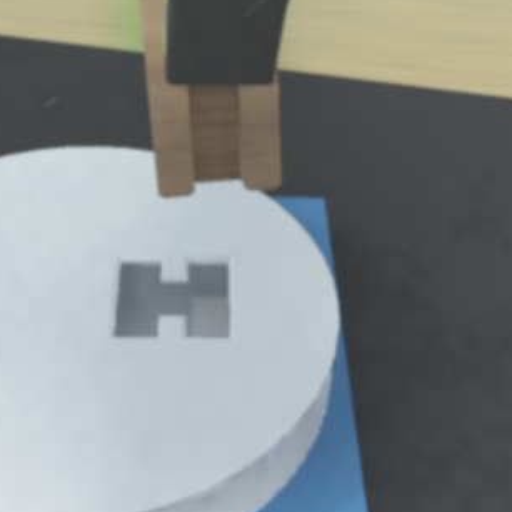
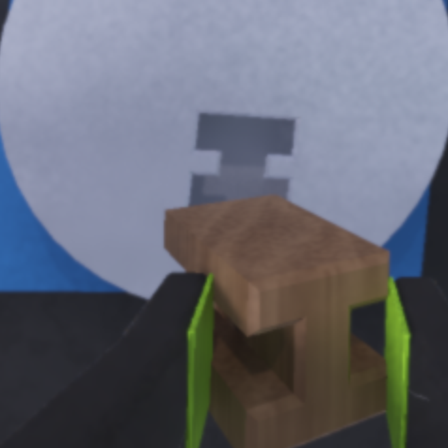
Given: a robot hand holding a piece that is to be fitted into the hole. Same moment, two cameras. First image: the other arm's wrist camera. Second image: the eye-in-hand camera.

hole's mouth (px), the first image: (173, 294)
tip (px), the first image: (215, 176)
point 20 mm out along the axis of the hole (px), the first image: (172, 230)
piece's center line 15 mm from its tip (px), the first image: (210, 104)
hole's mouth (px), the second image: (243, 166)
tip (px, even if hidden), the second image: (219, 259)
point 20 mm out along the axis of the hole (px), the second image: (251, 186)
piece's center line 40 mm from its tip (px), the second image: (317, 345)
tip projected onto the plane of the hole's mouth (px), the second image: (211, 199)
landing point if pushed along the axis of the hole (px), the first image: (212, 317)
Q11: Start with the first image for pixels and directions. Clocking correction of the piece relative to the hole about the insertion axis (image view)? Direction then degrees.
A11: CW 4.7 deg
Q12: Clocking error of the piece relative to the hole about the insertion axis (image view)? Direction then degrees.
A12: CCW 4.7 deg
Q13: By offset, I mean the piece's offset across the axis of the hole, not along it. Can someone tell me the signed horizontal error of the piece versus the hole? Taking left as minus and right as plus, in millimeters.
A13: +9.3 mm
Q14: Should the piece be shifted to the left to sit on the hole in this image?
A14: Yes
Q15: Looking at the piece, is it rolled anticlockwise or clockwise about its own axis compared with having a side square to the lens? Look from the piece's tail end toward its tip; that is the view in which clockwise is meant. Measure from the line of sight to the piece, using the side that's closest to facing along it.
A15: anticlockwise
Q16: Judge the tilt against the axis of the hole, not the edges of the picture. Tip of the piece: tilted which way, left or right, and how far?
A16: 4.1° to the right
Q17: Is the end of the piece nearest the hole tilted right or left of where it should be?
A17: right
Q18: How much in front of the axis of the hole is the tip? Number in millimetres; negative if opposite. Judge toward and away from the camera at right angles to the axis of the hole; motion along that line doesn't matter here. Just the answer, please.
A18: 7.8
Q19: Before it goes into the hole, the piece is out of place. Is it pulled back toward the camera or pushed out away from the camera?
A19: Pulled back
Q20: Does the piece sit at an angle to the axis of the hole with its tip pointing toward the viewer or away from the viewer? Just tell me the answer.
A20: toward
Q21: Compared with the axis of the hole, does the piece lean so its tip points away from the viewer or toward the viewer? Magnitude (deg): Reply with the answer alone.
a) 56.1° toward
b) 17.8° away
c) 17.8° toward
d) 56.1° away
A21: c
